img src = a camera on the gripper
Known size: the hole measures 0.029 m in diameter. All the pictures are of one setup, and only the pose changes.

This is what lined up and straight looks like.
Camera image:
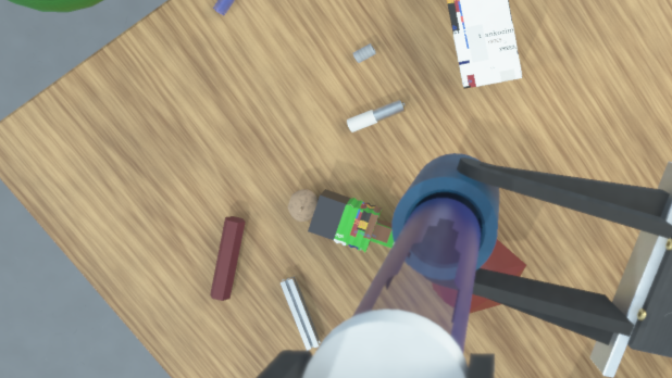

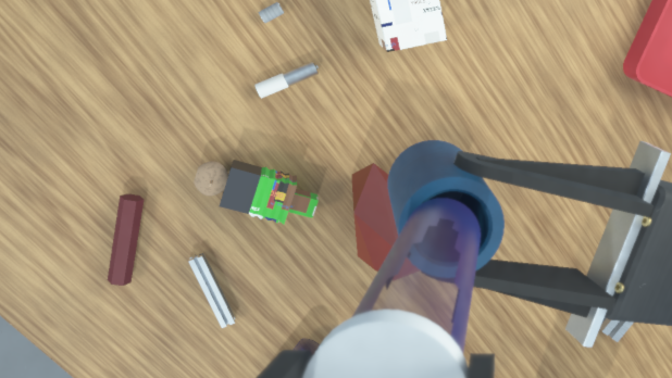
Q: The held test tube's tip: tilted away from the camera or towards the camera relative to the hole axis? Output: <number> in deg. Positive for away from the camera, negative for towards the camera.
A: 10
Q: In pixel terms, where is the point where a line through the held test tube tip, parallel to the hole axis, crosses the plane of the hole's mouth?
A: (441, 230)
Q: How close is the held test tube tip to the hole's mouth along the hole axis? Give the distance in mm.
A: 4 mm
